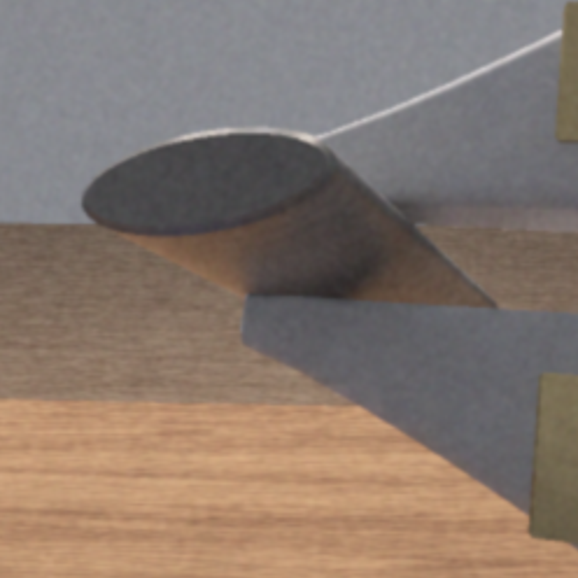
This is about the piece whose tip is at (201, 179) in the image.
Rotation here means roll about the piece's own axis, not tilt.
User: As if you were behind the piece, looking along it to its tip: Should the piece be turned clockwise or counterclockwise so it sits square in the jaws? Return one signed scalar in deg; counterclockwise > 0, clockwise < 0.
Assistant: +10

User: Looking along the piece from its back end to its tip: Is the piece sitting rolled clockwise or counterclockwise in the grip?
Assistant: clockwise
